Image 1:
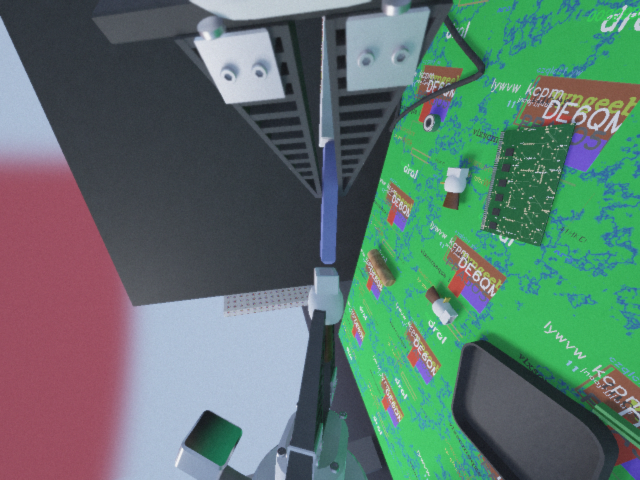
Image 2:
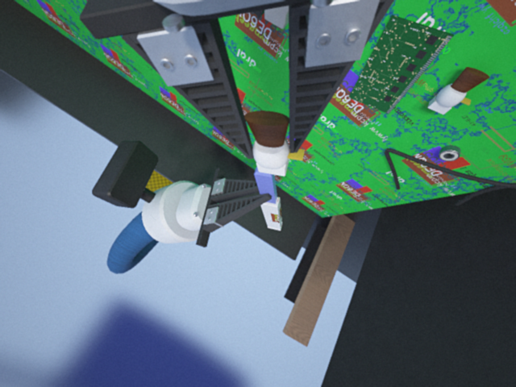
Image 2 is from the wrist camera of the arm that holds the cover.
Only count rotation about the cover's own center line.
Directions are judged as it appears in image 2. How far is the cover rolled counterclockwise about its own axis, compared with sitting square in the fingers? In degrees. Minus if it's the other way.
-16

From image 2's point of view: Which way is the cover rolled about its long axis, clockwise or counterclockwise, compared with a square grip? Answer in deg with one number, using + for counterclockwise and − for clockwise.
-16

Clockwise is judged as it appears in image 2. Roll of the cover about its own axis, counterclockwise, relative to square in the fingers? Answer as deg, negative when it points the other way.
-16
